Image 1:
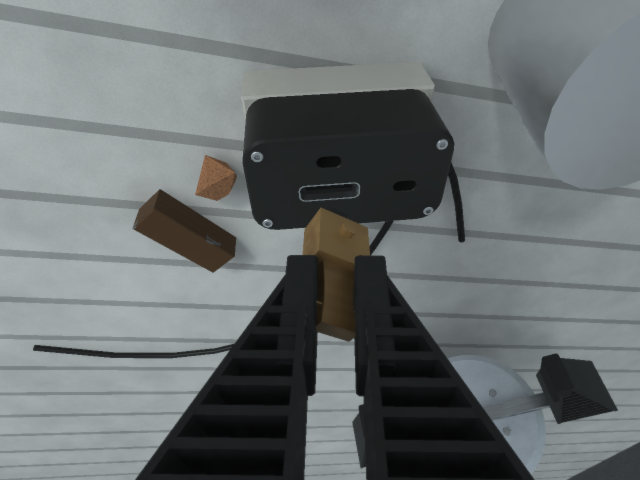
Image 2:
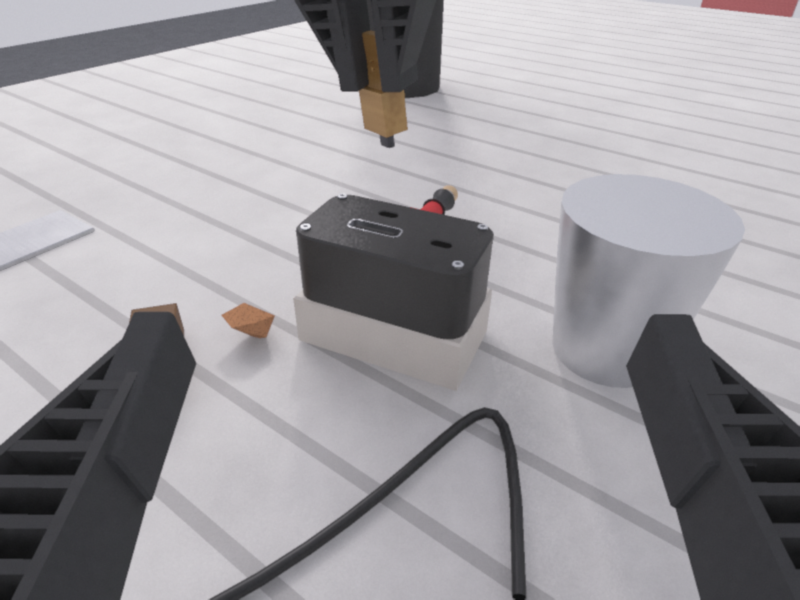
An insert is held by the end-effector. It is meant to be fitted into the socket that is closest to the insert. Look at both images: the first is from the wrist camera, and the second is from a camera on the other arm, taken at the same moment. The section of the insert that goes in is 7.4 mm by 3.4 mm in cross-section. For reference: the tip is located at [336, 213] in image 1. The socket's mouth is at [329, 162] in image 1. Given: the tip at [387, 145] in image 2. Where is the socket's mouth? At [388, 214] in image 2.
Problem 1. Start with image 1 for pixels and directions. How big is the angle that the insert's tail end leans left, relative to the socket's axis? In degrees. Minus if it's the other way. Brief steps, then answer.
Tip at [336, 213]
30 mm back along its center line: [335, 296]
If it were straight, that would be at [350, 293]
The difference has a component of 14.8 px left
At about 4.05 px/mm, that's 14.8 / 4.05 = 3.7 mm
Its tail end leans asin(3.7 / 30) = 7° that way, so its tip points right
Answer: 7

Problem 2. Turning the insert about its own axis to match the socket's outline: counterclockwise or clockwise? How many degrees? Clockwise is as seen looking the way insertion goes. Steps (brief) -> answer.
Across its tip, its midline runs from [325, 208] to [346, 218]
Matched to the socket, that would run from [323, 213] to [348, 213]
So it's rolled about 30° clockwise
Answer: Counterclockwise, 30°

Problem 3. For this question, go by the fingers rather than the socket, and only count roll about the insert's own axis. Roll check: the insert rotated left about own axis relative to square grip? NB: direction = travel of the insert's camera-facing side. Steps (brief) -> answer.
Across its tip, its midline runs from [325, 208] to [346, 218]
Square in the fingers, that would run from [323, 213] to [348, 213]
So it's rolled about 30° right
Answer: No

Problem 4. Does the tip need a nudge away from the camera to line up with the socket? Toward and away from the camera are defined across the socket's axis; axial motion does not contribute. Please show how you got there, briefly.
Image 1: tip at [336, 213], socket at [329, 162]
Image 2: tip at [387, 145], socket at [388, 214]
Let g be the gap along the axis, d the offset away from image 1's camera, and s the offset to the right in image 1
s ≈ -0.7 mm
In image 1 it looks 15.0 mm out along the axis: 0.56 g + 0.83 d = 15.0
In image 2 it looks 26.2 mm out along the axis: 0.88 g - 0.45 d - 0.14 s = 26.2
Solving: g = 28.9 mm, d = -1.4 mm
Answer: Yes

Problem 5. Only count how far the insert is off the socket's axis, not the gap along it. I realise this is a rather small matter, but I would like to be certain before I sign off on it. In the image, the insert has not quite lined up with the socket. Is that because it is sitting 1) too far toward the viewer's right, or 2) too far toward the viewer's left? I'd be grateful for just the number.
2

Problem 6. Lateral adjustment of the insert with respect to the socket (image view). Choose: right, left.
Right

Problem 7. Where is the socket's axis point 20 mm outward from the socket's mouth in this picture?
[335, 198]

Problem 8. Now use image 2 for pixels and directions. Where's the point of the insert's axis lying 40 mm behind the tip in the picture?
[373, 33]

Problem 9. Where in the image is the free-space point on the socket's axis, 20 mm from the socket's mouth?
[388, 168]

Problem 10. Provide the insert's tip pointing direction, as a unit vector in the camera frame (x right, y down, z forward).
[0.11, 0.81, 0.58]

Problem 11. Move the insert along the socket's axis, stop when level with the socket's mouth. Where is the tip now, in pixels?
[387, 212]

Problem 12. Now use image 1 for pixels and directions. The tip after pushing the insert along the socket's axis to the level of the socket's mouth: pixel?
[326, 159]

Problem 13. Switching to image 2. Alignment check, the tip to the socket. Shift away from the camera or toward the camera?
Toward
